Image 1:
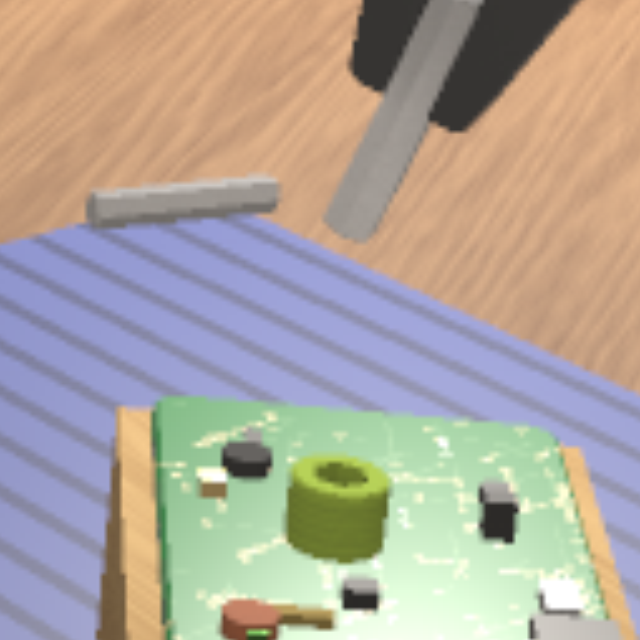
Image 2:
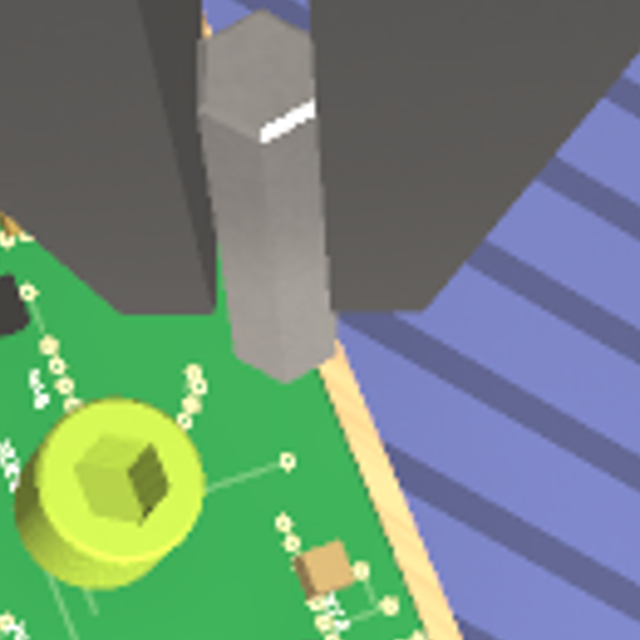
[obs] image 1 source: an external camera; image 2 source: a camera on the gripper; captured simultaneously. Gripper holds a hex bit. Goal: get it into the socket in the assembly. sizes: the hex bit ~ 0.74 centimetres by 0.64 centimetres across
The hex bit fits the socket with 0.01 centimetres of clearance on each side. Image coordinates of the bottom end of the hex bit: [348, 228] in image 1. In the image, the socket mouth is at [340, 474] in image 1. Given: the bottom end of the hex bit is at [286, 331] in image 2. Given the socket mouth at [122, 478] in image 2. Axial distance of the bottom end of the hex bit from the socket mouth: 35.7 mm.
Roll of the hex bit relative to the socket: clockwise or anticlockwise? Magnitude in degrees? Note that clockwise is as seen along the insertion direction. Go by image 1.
23 degrees clockwise

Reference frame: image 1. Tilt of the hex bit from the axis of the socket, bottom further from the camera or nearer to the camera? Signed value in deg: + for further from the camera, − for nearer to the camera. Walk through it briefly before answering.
If it were straight, the hex bit would be seen about 68° from end-on
It's seen about 62° from end-on
Its upper end leans 68 - 62 = 6° nearer to the camera, so its bottom points further from the camera
Answer: +6

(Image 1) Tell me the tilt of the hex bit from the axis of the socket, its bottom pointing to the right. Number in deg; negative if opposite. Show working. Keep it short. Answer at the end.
Bottom at [348, 228]
30 mm back along its center line: [440, 42]
If it were straight, that would be at [372, 14]
The difference has a component of 71.3 px to the right
At about 8.12 px/mm, that's 71.3 / 8.12 = 8.8 mm
Its upper end leans asin(8.8 / 30) = 17° that way, so its bottom points to the left
Answer: -17

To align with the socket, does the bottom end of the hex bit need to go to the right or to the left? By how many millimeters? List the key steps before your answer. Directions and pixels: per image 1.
Bottom at [348, 228], socket at [340, 474]
Gap along the axis ≈ 35.7 mm
Pushed straight in, it lands at [320, 471]
Its miss has a component of 20.3 px to the left
Scale that way ≈ 7.71 px/mm
Offset = 20.3 / 7.71 = 2.6 mm
Answer: 2.6 mm right
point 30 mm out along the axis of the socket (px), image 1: [364, 270]
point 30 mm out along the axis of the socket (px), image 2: [224, 364]
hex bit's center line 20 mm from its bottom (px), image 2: [274, 210]
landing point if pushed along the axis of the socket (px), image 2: [154, 472]

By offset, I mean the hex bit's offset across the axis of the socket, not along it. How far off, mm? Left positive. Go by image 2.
-2.5 mm

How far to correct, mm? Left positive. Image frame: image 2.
2.5 mm
